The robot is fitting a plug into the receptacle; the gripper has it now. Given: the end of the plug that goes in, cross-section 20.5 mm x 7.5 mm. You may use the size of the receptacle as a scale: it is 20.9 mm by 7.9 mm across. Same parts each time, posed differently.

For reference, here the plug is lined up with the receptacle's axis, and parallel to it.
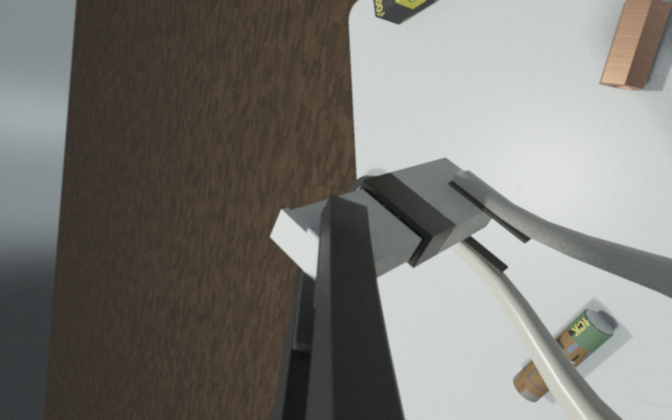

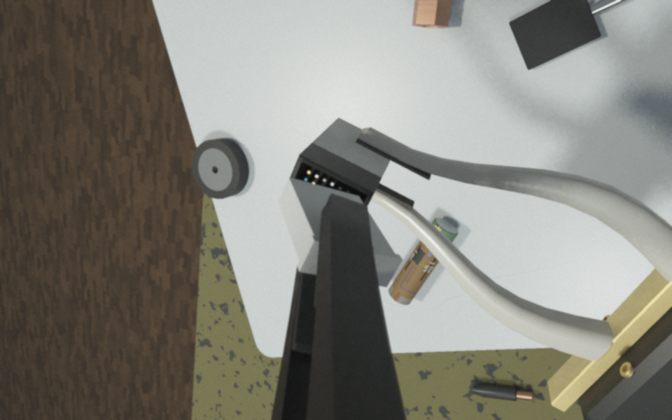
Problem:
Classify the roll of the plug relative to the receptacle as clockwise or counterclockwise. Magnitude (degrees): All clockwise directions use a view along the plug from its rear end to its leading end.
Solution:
Clockwise, 1°

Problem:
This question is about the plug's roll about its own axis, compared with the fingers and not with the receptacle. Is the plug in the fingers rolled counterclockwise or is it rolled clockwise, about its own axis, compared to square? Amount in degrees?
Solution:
Clockwise, 4°

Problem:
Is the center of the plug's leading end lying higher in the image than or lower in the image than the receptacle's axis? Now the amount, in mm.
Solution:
Higher, 2 mm

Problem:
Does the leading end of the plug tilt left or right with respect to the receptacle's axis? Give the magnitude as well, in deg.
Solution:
Left, 30°
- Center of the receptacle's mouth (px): [329, 189]
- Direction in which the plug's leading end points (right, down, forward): [-0.28, -0.51, 0.81]

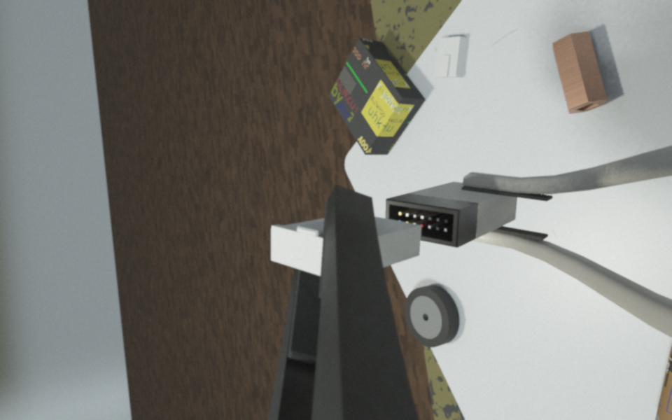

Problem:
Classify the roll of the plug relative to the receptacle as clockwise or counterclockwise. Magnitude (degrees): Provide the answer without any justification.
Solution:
0°

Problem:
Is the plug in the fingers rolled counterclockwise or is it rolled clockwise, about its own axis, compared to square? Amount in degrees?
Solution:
Counterclockwise, 31°

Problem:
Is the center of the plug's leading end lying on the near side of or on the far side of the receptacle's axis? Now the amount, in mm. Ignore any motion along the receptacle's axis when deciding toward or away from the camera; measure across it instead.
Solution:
Near side, 2 mm

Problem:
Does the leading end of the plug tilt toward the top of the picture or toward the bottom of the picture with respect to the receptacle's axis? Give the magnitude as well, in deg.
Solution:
Down, 3°
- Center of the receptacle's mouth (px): [419, 222]
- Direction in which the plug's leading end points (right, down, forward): [0.66, -0.11, 0.74]

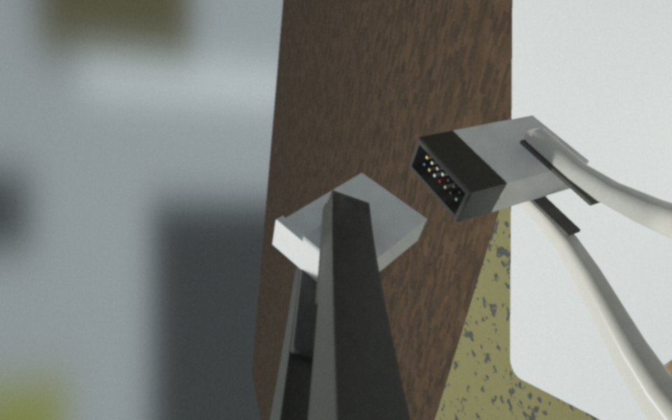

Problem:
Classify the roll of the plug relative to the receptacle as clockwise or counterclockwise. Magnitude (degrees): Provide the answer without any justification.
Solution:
0°

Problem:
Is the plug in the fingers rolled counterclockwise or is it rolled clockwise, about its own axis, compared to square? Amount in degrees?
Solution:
Counterclockwise, 3°

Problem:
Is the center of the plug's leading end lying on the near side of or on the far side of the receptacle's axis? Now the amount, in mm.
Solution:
Near side, 3 mm

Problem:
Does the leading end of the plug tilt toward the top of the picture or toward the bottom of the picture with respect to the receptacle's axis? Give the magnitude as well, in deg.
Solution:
Up, 14°
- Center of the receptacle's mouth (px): [436, 178]
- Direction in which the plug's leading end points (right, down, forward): [0.66, -0.42, 0.62]

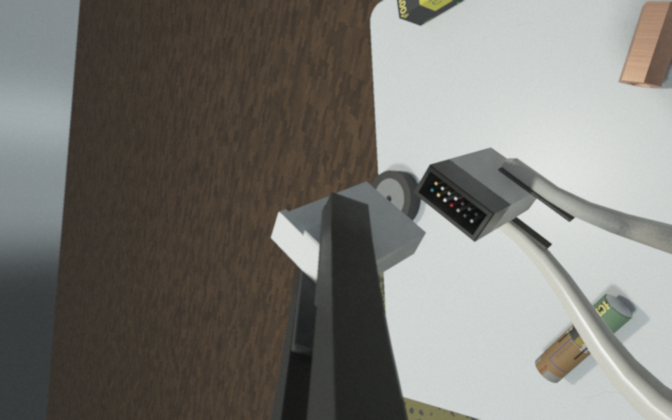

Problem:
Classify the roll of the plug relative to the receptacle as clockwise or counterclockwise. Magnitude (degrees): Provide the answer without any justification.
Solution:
0°

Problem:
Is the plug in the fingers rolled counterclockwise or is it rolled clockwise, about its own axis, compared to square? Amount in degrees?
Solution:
0°

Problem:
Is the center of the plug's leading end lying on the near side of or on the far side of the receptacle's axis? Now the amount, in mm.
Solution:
Far side, 2 mm

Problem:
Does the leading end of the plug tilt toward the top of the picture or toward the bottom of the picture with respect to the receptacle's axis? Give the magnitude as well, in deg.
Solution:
Up, 3°
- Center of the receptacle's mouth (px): [451, 203]
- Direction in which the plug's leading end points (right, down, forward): [0.68, -0.29, 0.67]

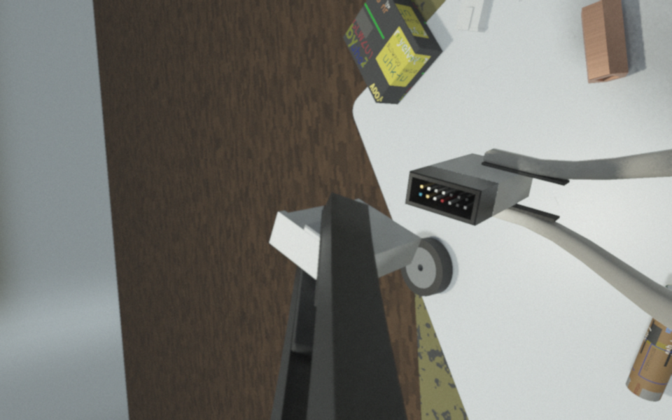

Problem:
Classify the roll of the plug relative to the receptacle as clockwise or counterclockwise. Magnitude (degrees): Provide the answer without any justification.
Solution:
Clockwise, 12°

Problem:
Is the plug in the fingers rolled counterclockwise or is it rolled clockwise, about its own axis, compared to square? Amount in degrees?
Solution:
Counterclockwise, 10°

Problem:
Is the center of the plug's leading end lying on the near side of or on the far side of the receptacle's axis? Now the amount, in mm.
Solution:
Far side, 2 mm

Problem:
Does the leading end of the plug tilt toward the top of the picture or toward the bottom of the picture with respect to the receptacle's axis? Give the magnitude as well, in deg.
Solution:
Down, 4°
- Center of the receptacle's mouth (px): [440, 197]
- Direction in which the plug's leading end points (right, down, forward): [0.63, -0.14, 0.76]

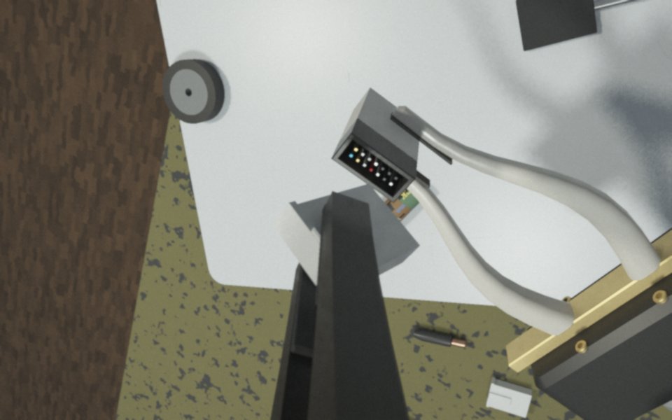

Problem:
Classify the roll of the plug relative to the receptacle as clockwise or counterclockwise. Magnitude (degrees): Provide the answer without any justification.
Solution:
0°

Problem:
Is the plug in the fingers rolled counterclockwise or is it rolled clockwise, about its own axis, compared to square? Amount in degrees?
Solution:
Clockwise, 12°

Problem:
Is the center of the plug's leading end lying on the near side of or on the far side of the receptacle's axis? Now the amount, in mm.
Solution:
Far side, 1 mm

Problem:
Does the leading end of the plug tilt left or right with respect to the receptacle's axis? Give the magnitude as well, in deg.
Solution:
Right, 31°
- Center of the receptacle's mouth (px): [373, 169]
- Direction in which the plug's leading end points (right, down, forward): [0.63, -0.21, 0.75]

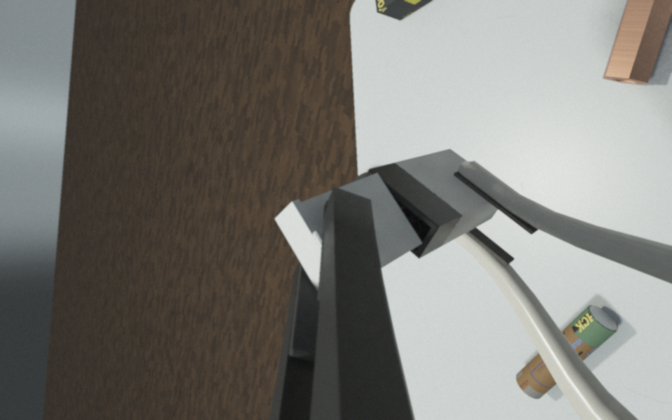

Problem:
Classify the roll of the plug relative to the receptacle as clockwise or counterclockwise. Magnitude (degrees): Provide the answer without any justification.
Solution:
Clockwise, 22°

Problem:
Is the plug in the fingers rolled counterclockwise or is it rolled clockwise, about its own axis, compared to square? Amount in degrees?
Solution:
Clockwise, 22°

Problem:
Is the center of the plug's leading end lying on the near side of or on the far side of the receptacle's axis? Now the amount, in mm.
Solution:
0 mm

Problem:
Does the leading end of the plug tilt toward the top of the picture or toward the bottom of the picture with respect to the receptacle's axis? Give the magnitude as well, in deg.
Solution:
Up, 3°
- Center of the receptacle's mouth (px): [392, 213]
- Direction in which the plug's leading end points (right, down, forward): [0.67, -0.29, 0.69]
